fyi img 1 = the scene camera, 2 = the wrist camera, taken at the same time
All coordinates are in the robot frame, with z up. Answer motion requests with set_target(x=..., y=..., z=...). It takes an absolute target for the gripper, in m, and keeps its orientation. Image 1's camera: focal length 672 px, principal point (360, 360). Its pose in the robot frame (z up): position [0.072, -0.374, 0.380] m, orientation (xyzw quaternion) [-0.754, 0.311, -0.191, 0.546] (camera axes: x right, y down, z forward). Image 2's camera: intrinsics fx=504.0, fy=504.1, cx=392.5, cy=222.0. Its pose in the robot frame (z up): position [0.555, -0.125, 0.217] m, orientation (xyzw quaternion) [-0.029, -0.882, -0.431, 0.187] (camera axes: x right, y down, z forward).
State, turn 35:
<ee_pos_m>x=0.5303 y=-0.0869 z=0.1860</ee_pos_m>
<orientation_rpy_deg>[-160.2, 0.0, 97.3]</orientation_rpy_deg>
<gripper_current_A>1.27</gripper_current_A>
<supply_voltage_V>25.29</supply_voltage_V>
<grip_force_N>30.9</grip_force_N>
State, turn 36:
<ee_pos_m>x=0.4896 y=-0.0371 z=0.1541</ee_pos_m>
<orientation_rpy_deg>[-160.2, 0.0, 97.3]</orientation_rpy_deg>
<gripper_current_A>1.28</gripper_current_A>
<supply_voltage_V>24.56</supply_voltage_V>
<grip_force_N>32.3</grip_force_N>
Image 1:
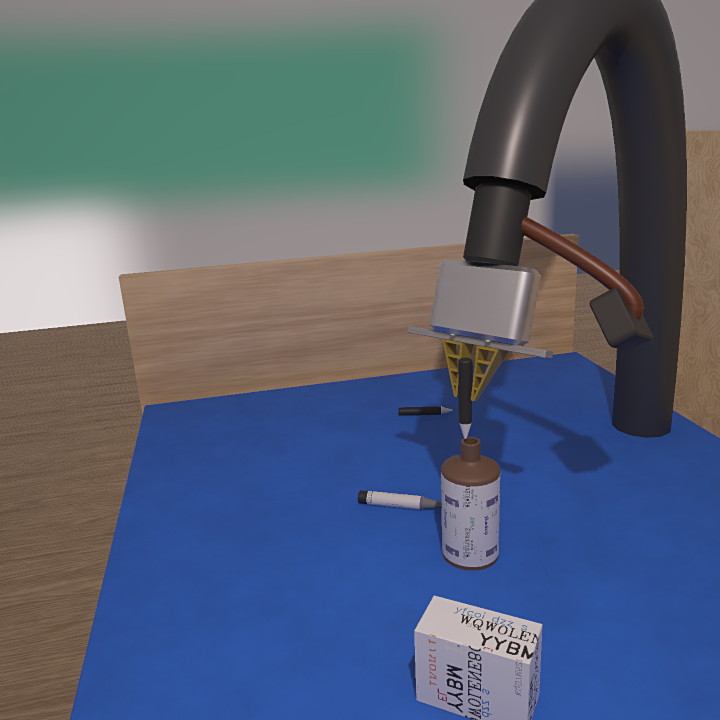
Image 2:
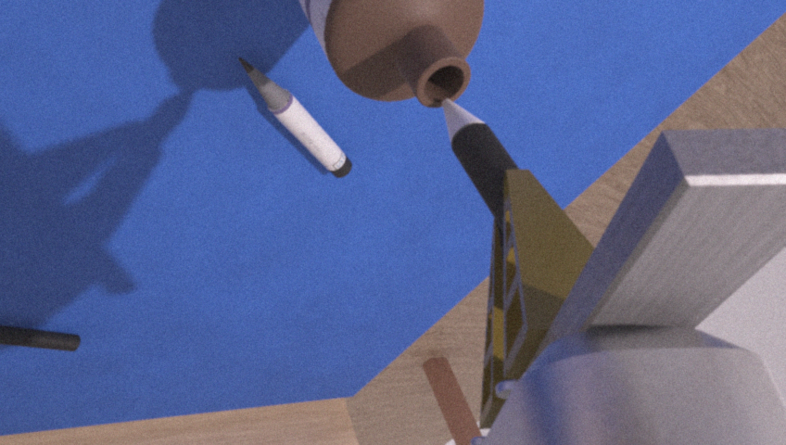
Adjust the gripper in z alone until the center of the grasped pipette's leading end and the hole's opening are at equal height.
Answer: set_target(x=0.4896, y=-0.0371, z=0.1526)
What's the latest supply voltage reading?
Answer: 24.56 V
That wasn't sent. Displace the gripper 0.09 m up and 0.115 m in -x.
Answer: set_target(x=0.3746, y=-0.0371, z=0.2441)
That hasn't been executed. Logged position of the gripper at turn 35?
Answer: x=0.5303 y=-0.0869 z=0.1860
